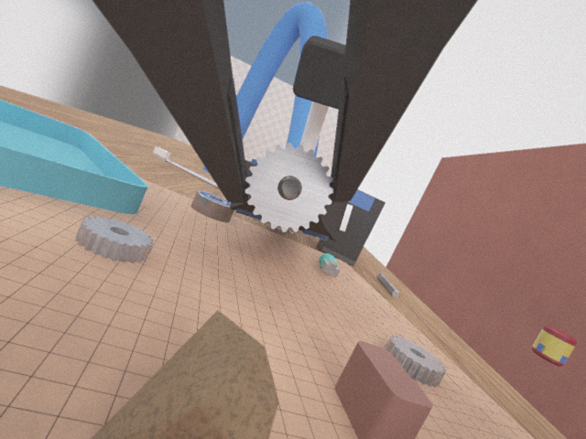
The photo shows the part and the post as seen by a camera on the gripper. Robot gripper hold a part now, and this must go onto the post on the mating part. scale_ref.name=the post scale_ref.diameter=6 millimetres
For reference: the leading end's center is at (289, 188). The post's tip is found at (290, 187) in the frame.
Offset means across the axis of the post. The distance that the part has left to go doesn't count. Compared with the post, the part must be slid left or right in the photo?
Right
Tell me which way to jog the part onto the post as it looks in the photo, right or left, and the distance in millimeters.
Right, 0.6 millimeters
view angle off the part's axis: 2°
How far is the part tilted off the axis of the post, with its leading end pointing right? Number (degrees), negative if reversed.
-2
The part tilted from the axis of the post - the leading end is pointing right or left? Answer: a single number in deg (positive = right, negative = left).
-2
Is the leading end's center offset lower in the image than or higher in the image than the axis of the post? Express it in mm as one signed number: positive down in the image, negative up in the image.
0.6
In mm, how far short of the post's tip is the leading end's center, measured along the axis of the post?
Can't tell exactly from nearly end-on: roughly 0 to 10 mm. A look from the side would settle it.
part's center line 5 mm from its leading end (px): (289, 188)
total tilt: 3°
